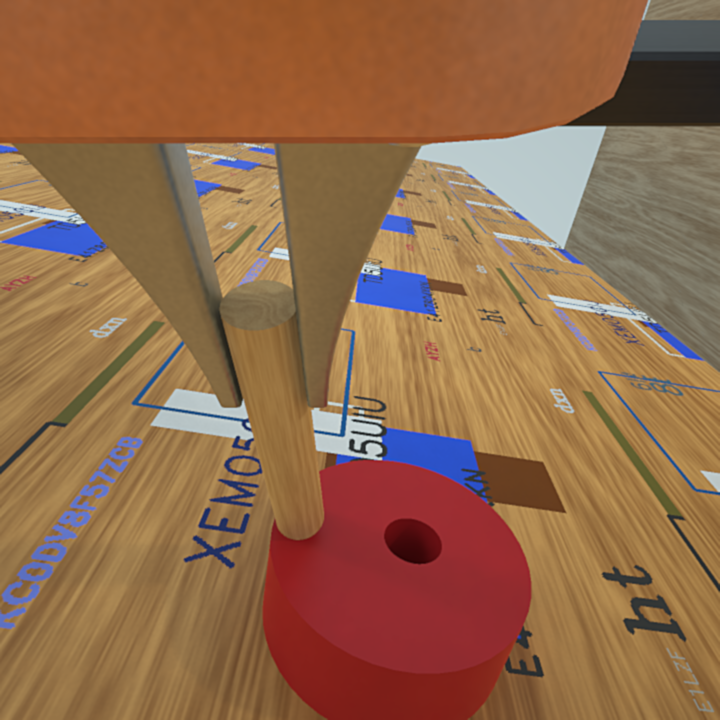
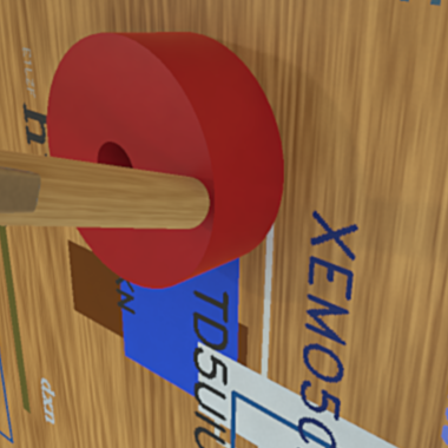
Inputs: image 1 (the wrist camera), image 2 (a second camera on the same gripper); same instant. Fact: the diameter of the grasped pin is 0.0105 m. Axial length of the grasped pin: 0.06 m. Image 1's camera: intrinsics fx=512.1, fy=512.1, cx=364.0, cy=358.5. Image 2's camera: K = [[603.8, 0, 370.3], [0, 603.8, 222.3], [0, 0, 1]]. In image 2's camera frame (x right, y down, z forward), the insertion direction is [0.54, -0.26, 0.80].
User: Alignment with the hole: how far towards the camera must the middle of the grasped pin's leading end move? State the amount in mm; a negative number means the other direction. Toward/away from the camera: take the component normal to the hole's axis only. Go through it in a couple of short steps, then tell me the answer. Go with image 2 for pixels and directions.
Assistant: Image 2: tip at [187, 202], hole at [115, 170]
Image 1: tip at [300, 516], hole at [413, 540]
Let g be the gap along the axis, d the offset away from image 2's camera, and s the offset downward in image 2
s ≈ 10.3 mm
In image 2 it looks -11.3 mm out along the axis: 0.84 g + 0.55 d - 0.02 s = -11.3
In image 1 it looks -24.6 mm across the axis (right is positive): 0.78 d - 0.63 s = -24.6
Solving: g = 2.0 mm, d = -23.2 mm
So: -23.2
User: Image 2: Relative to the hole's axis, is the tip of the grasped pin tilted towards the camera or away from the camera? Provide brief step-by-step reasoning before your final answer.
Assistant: If it were straight, the grasped pin would be seen about 52° from end-on
It's seen about 37° from end-on
Its tail end leans 52 - 37 = 15° towards the camera, so its tip points away from the camera
So: Away
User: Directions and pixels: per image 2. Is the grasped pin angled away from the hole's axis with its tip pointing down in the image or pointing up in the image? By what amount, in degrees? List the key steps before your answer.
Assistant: Tip at [187, 202]
30 mm back along its center line: [65, 192]
If it were straight, that would be at [42, 246]
The difference has a component of 46.4 px up in the image
At about 6.38 px/mm, that's 46.4 / 6.38 = 7.3 mm
Its tail end leans asin(7.3 / 30) = 14° that way, so its tip points down in the image
So: Down, 14°
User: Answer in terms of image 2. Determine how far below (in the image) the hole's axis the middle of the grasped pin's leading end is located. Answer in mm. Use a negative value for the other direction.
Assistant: +10.3
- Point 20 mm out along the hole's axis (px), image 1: [433, 469]
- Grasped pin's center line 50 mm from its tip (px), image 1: [269, 357]
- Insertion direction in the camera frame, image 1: [-0.17, 0.88, 0.45]
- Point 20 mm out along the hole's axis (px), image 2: [26, 190]
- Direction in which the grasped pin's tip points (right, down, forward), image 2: [0.34, 0.02, 0.94]
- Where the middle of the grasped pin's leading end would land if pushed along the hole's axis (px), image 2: [195, 200]
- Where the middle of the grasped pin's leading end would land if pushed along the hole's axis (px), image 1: [299, 523]
